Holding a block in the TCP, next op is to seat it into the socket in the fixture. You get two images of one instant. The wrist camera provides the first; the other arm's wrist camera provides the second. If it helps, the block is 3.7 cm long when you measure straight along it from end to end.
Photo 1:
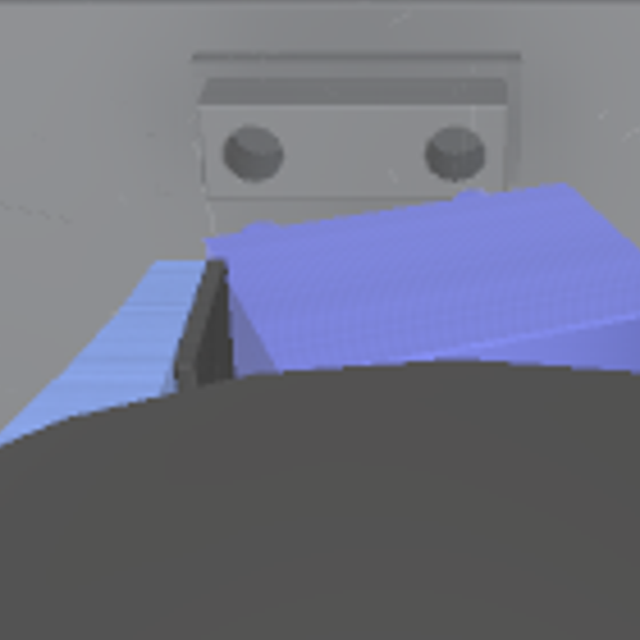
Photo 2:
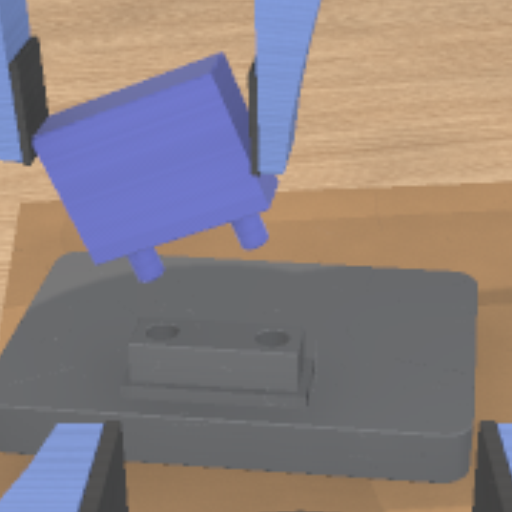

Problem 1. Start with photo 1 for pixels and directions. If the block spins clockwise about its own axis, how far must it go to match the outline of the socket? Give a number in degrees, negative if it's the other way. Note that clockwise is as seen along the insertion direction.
-1
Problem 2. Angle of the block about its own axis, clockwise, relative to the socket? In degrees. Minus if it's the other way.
+1
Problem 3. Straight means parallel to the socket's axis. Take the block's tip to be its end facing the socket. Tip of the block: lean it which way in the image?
Right
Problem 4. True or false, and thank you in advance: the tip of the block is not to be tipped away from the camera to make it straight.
True
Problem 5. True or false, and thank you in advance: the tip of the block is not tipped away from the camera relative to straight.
False
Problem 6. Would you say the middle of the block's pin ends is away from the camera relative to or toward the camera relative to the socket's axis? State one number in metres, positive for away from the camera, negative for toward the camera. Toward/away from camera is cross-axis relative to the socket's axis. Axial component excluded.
+0.0007
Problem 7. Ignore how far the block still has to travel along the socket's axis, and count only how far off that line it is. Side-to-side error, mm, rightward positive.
2.5 mm
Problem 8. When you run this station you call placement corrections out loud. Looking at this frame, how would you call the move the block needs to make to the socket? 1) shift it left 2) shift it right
1
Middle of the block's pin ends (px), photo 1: (366, 227)
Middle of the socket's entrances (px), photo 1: (354, 155)
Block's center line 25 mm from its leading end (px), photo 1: (449, 335)
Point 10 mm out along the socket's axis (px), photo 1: (348, 191)
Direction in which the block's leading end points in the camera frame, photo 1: [-0.37, -0.49, 0.79]
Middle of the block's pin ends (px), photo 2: (203, 260)
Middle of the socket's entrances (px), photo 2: (217, 334)
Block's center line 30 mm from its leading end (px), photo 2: (141, 129)
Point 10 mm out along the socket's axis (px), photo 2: (215, 293)
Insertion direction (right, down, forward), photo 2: [0.00, 0.79, 0.61]
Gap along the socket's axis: 0.0170 m
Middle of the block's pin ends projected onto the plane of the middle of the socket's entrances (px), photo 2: (207, 331)
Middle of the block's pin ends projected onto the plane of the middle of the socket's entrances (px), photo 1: (373, 163)
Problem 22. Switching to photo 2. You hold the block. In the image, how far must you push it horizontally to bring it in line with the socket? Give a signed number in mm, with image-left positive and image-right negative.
-2.1 mm
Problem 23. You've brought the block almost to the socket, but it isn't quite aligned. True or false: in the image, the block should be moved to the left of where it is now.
False
